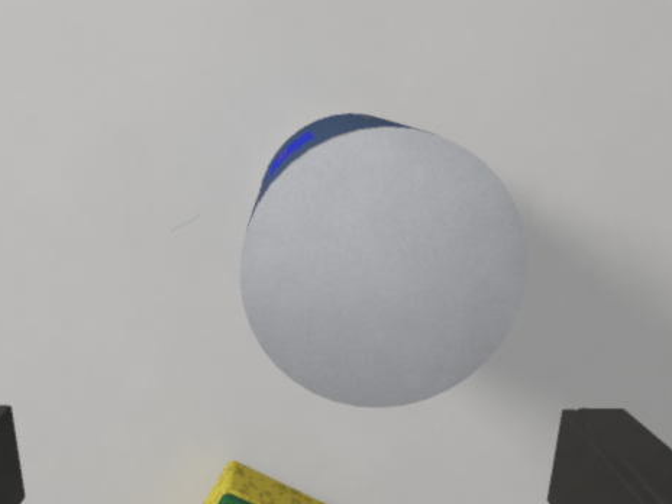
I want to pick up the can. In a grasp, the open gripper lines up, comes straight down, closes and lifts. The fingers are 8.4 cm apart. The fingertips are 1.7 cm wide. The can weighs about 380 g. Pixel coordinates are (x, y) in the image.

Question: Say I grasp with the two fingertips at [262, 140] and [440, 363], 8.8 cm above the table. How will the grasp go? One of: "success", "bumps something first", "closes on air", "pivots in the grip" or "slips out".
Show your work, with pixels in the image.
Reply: Way in: clear.
The fingers overlap it by 2.2 cm from their tips.
Width at the pads: 7.3 cm
Once gripped, the pads press on it head-on.
Weight: about 380 g
Center of mass: [361, 235], 0.4 cm horizontally from the middle of where it's gripped
The pads can hold that.
Answer: success
